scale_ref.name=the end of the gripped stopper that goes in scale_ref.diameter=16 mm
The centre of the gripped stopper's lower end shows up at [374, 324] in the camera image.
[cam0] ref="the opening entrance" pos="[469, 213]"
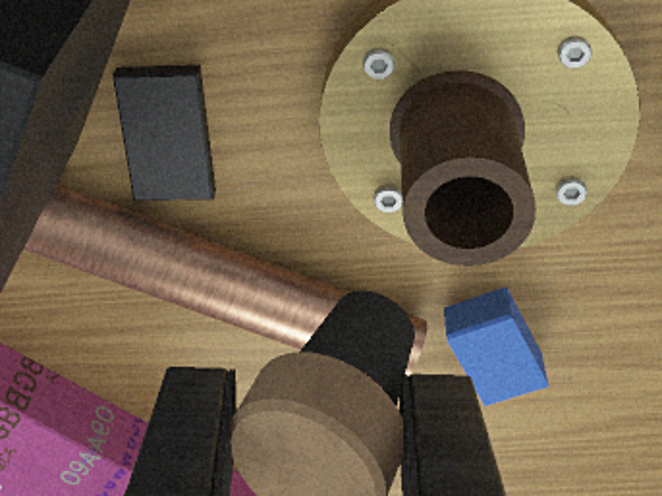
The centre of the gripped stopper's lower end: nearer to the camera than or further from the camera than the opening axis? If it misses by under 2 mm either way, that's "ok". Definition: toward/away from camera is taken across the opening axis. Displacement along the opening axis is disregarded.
Nearer
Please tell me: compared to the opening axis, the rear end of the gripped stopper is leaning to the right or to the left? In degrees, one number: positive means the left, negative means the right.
19
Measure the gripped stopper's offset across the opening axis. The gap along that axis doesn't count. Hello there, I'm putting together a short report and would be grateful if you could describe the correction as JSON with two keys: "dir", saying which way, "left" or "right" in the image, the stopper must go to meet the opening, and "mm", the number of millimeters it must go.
{"dir": "right", "mm": 17.3}
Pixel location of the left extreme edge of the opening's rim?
[424, 215]
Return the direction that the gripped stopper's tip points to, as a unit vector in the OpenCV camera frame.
[0.40, -0.43, 0.81]
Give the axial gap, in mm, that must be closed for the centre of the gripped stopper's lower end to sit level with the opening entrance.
36.3 mm
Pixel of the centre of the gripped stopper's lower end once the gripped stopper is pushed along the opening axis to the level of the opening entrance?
[373, 190]
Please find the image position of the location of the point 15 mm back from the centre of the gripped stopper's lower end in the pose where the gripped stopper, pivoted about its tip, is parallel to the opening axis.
[374, 399]
